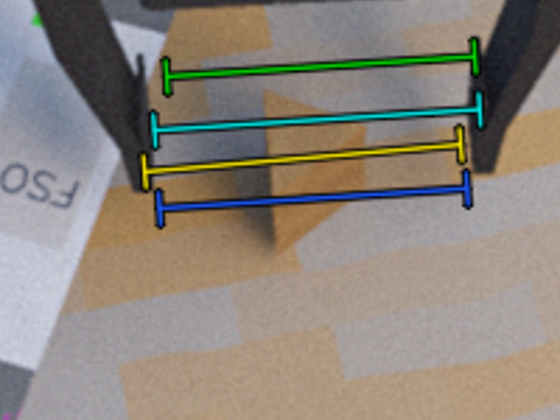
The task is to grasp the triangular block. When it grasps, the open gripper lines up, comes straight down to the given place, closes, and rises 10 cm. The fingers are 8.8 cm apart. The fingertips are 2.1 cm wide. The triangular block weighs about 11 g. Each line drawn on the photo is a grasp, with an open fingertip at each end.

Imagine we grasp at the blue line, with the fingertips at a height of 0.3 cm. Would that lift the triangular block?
Yes
